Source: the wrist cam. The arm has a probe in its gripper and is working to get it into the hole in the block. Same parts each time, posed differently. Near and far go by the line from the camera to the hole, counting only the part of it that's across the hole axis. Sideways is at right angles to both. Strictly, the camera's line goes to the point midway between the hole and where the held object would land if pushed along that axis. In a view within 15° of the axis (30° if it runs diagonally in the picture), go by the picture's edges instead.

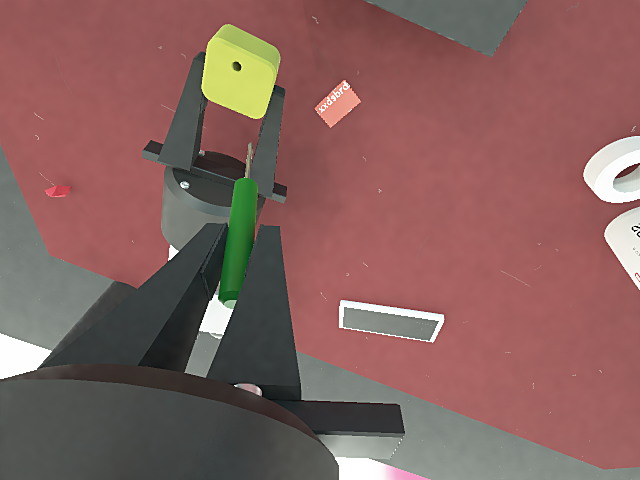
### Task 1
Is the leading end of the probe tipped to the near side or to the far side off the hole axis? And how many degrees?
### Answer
0°
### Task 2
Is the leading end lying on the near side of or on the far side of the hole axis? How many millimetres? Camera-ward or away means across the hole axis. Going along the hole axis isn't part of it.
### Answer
25.7 mm to the far side
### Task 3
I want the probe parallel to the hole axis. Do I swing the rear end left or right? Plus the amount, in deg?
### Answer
5° left
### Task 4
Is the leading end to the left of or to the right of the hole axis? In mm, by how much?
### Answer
17.6 mm right

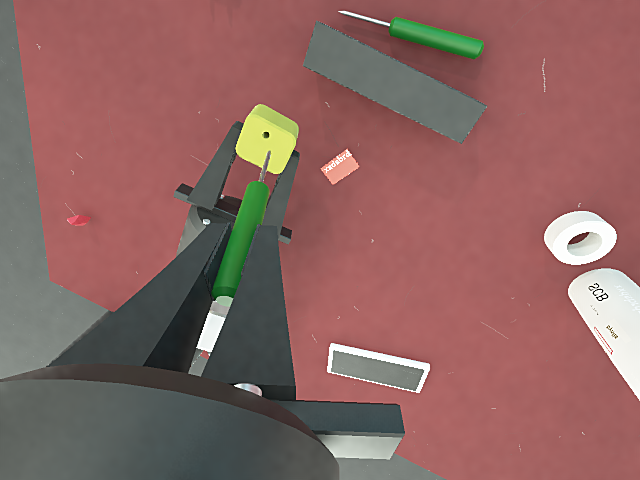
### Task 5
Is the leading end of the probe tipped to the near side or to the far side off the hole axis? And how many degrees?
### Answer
8° to the near side
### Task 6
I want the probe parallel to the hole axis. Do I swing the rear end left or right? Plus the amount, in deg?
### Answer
3° left
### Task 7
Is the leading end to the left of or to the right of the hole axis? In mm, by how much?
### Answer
5.2 mm right

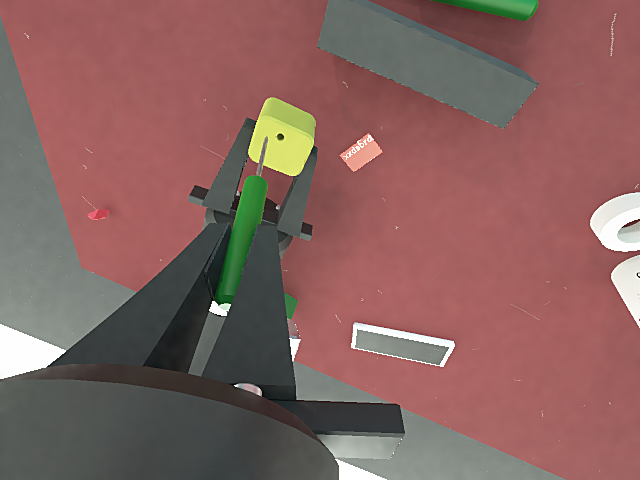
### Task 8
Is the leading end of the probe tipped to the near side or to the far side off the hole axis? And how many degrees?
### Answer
7° to the near side
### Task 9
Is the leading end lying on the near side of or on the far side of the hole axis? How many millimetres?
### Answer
1.6 mm to the near side
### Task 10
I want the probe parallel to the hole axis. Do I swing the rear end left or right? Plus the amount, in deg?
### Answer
3° left
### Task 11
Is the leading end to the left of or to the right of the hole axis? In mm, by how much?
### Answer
6.5 mm left

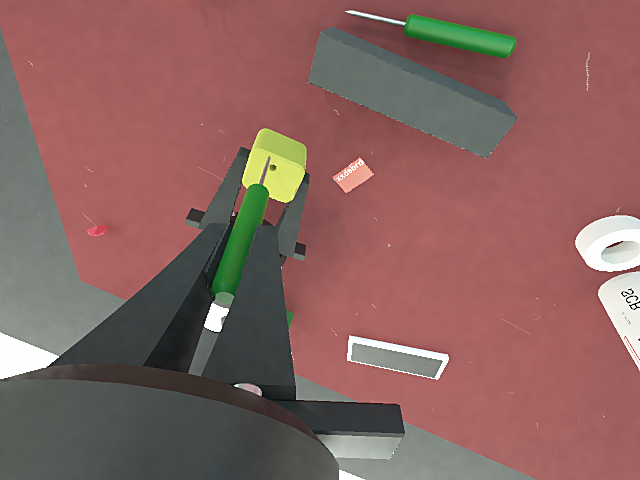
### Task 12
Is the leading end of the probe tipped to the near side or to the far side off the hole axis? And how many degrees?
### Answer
2° to the far side
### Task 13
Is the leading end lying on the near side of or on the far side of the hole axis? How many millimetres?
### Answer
6.5 mm to the near side
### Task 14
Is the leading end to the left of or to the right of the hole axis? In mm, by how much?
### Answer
3.1 mm left

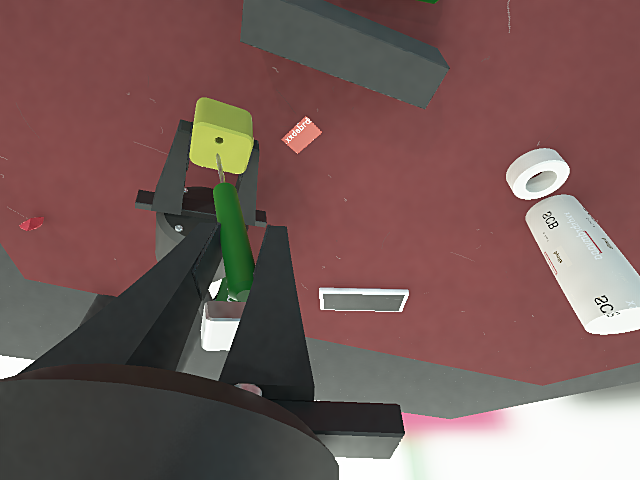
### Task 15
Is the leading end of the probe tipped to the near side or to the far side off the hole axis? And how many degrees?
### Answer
11° to the far side
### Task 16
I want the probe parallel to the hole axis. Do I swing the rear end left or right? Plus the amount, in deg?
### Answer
7° left
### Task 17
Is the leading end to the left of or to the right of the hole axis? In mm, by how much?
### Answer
0.8 mm left

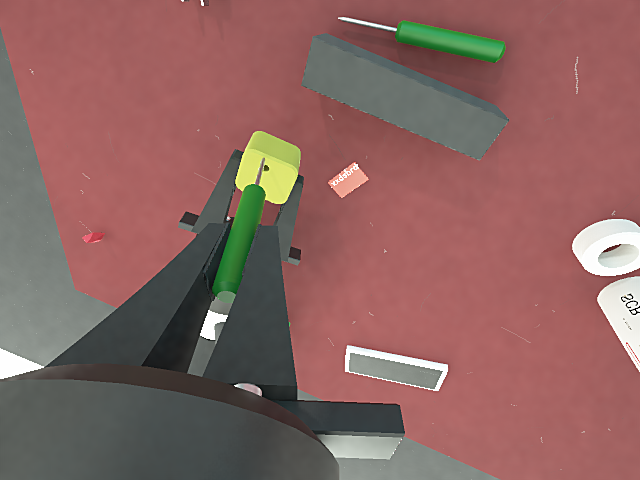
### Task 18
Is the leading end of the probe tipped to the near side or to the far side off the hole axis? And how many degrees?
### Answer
1° to the far side
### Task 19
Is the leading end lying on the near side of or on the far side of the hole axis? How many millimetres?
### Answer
6.2 mm to the near side
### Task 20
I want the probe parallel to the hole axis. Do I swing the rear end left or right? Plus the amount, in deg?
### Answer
2° left
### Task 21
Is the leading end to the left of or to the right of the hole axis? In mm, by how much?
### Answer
2.7 mm left

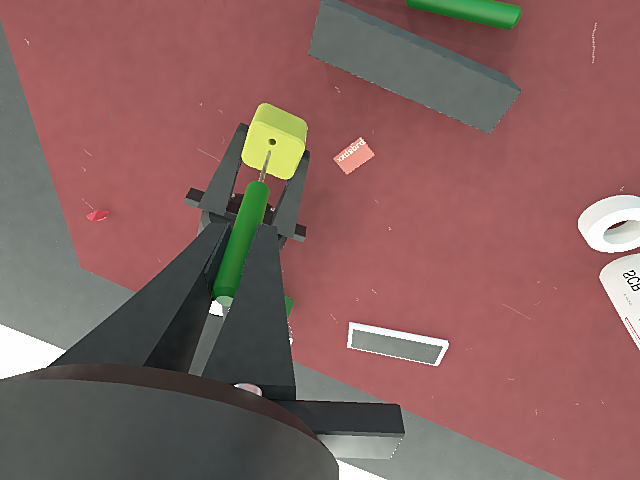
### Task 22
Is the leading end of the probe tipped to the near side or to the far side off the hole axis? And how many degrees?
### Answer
0°
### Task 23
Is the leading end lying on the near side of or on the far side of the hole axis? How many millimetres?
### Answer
0.0 mm
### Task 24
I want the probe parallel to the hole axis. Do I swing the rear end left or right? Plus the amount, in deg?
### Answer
0°
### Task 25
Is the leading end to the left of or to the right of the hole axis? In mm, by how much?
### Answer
0.0 mm

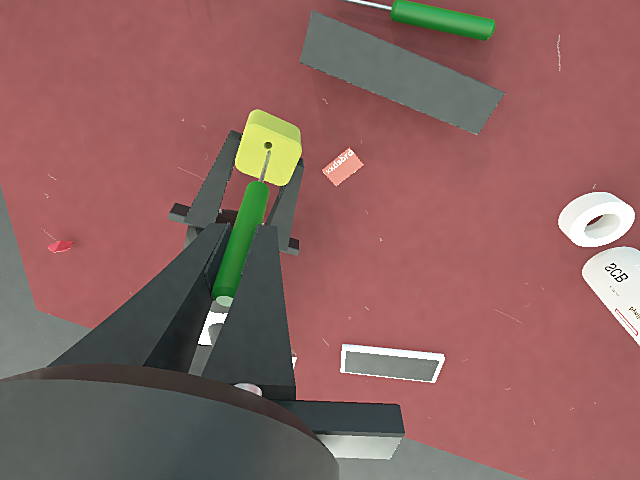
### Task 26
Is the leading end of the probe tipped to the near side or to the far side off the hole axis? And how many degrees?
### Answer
7° to the near side
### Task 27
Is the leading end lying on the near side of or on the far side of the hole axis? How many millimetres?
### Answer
1.5 mm to the far side
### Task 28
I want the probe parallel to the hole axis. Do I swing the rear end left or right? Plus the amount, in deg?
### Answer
5° right
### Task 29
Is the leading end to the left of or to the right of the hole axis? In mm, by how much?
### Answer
1.2 mm right
